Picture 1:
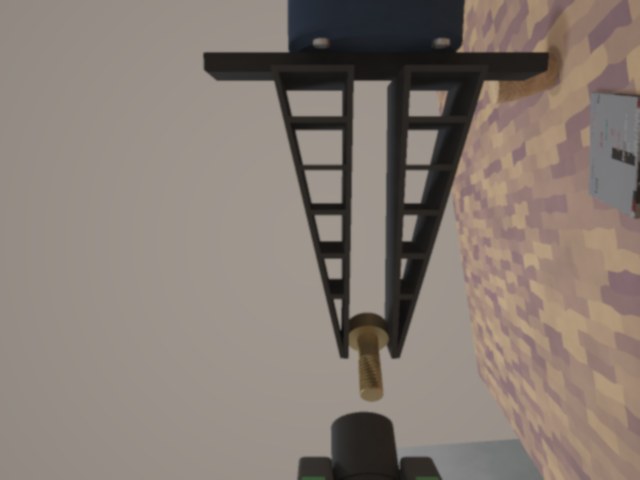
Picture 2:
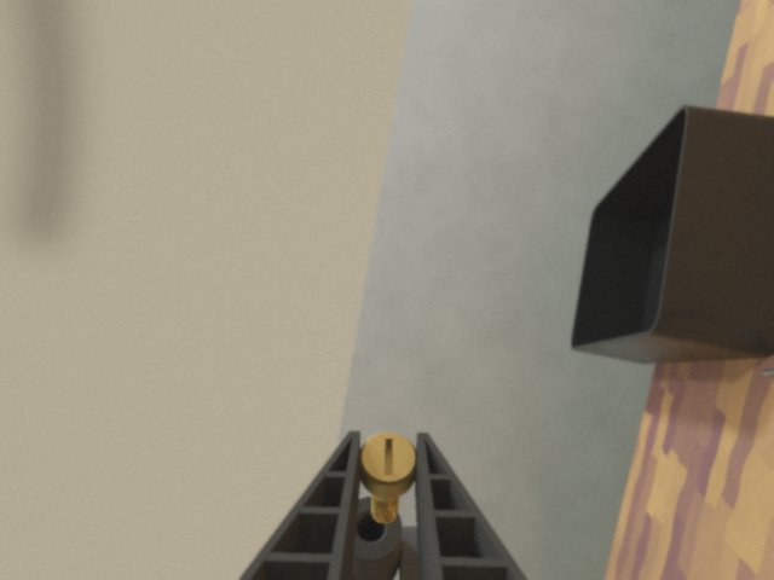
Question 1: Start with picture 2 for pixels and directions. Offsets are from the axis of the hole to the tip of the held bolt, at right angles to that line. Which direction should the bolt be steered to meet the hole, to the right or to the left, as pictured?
It should be steered to the left.
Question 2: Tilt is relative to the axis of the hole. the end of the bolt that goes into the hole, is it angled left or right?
left
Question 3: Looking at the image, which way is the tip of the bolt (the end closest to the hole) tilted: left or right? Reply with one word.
left
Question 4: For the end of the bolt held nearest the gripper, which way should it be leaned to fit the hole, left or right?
left
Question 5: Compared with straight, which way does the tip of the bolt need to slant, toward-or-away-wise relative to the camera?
Away from the camera
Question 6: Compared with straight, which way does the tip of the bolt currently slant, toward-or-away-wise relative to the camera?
Toward the camera
